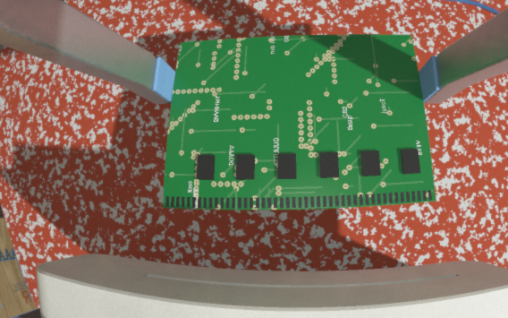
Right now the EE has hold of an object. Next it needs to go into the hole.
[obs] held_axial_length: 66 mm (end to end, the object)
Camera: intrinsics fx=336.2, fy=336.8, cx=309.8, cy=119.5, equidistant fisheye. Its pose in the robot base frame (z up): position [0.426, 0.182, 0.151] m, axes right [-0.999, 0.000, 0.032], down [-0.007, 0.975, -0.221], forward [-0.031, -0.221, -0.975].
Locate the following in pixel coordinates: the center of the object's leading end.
(297, 209)

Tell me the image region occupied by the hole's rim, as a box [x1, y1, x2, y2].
[147, 274, 456, 276]

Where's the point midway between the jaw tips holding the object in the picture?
(295, 86)

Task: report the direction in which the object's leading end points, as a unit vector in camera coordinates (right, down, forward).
[0.03, 0.94, -0.33]

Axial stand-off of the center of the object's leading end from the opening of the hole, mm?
21.7 mm

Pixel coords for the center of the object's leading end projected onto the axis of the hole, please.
(302, 211)

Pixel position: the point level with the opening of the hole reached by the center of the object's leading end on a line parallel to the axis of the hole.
(297, 273)

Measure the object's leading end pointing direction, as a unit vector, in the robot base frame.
[-0.03, 0.99, 0.11]

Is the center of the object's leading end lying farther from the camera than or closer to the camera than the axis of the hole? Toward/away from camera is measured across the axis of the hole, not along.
farther

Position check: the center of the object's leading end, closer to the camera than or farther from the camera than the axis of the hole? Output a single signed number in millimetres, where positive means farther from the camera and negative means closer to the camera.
15.8

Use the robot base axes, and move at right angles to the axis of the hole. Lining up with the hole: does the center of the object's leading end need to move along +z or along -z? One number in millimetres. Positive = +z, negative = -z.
15.8

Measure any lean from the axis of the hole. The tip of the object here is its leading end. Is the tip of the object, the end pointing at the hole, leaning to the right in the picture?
Yes

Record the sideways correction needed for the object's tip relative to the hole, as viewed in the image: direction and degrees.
Left, 1.5°

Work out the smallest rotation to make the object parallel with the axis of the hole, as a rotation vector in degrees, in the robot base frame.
[-7, 0, -2]

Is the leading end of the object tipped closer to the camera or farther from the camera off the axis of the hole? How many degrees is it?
closer, 6.6°

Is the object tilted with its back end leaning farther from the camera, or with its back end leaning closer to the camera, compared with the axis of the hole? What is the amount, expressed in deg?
farther, 6.6°

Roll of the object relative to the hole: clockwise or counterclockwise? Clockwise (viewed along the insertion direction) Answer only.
clockwise

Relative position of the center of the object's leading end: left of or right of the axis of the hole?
left

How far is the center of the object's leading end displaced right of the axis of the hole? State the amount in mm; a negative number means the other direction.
-1.3
